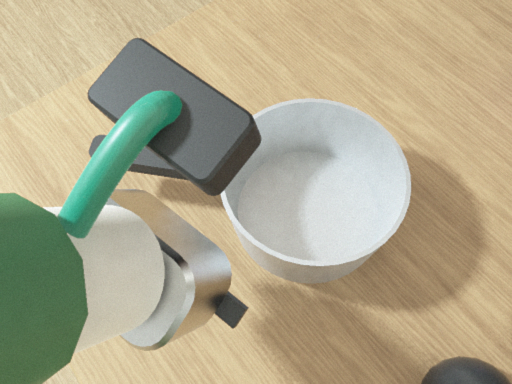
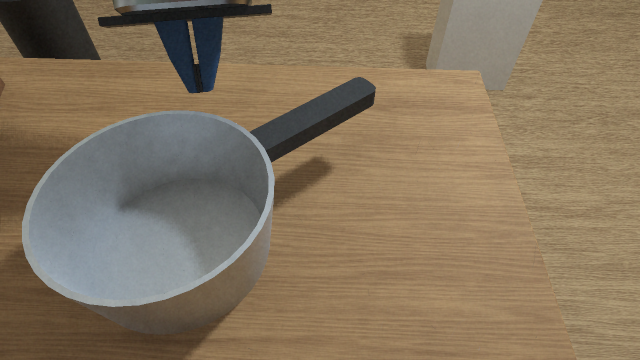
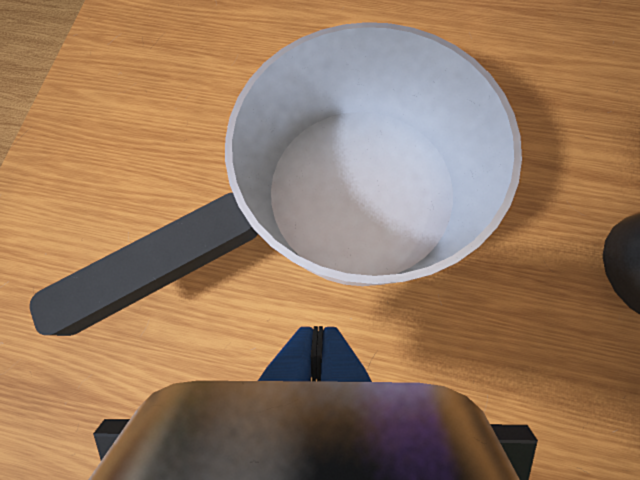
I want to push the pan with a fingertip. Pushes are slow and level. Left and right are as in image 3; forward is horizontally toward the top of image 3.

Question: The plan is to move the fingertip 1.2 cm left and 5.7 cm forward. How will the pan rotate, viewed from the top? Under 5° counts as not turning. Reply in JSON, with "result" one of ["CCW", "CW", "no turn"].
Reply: {"result": "CW"}

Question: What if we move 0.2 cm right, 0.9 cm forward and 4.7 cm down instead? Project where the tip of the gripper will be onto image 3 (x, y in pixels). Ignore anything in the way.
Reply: [326, 321]

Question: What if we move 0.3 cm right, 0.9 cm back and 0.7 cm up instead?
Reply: [325, 362]
